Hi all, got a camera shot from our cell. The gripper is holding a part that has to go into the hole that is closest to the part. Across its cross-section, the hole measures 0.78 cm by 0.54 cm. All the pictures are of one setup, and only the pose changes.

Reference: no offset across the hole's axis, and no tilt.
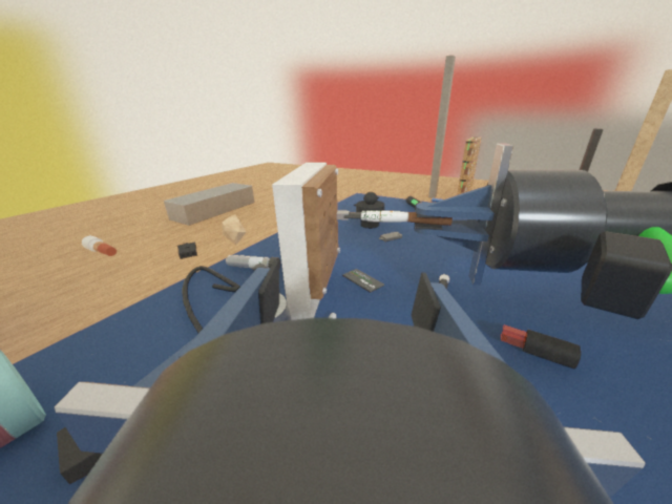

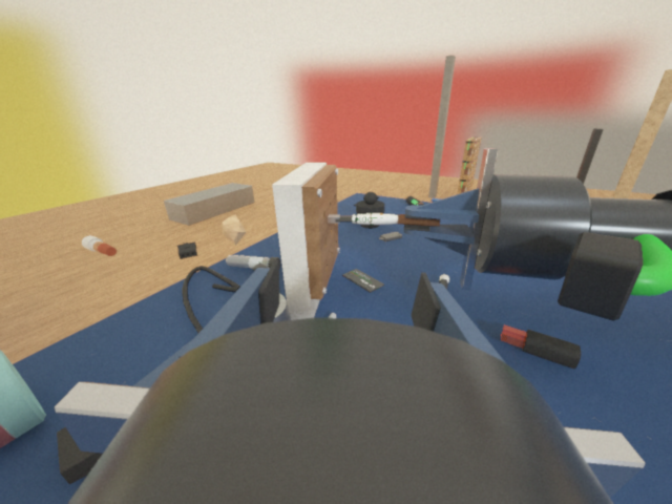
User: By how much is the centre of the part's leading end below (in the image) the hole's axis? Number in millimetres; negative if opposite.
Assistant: 3.3
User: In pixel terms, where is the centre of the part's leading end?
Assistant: (328, 218)
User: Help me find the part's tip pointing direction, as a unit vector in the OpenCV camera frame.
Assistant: [-0.99, -0.02, 0.11]

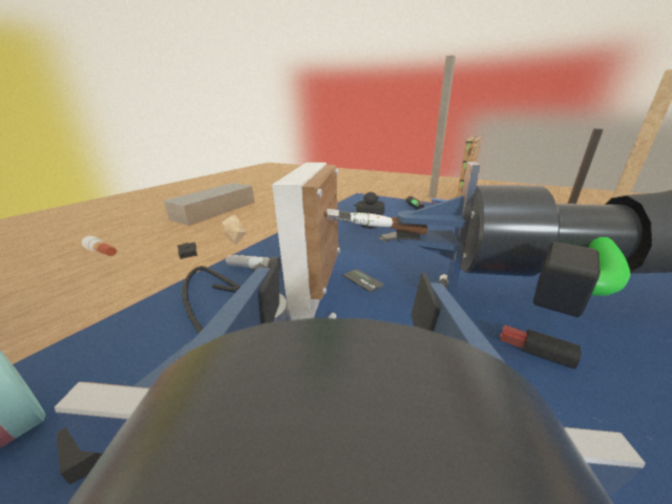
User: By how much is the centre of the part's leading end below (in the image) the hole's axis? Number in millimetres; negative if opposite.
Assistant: -0.6
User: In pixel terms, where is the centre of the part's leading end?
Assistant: (326, 213)
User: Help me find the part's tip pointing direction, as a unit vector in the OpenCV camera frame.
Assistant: [-0.98, -0.11, -0.18]

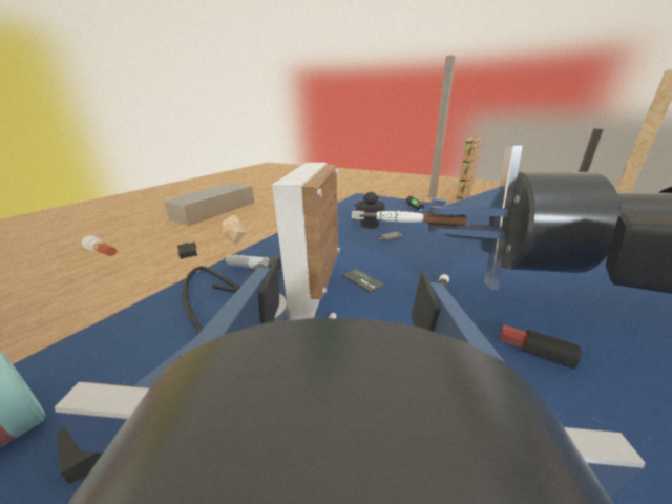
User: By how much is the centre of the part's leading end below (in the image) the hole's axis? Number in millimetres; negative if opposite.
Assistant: -0.6
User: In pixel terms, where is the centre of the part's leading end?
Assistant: (352, 214)
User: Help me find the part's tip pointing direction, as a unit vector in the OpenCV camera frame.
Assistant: [-1.00, -0.06, 0.08]

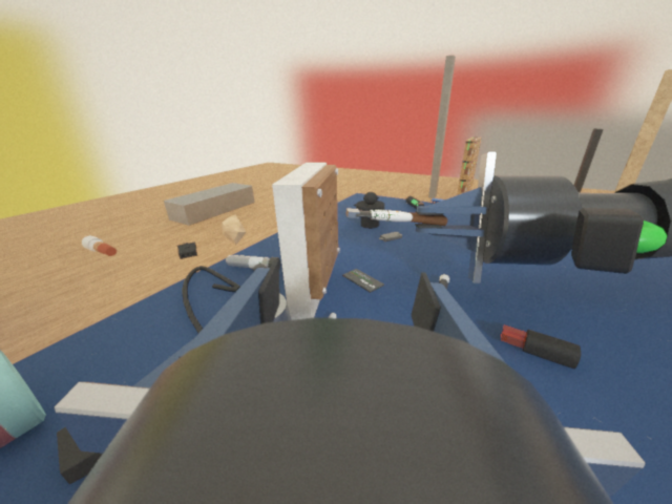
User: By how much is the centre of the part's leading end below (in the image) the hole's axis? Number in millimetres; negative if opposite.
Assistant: -1.9
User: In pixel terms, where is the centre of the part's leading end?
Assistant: (347, 212)
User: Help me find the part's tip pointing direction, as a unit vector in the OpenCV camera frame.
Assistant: [-0.98, -0.04, -0.22]

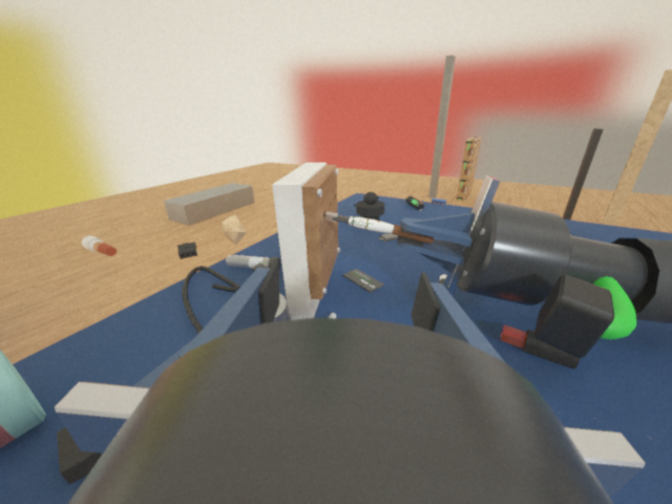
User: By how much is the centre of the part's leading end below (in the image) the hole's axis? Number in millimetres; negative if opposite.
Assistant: 0.8
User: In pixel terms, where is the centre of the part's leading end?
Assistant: (325, 215)
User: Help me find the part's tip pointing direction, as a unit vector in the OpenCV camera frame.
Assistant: [-0.97, -0.21, 0.09]
